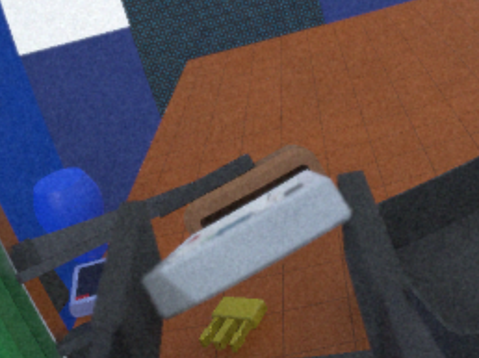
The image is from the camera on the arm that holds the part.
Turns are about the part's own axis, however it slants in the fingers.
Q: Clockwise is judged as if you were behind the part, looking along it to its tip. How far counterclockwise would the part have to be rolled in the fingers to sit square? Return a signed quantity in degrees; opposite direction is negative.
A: -22
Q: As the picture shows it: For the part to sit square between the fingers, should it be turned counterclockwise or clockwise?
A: Clockwise
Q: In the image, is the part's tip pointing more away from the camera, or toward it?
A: Away
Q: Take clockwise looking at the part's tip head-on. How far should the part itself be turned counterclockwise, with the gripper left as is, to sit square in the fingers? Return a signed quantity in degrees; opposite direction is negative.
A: +22
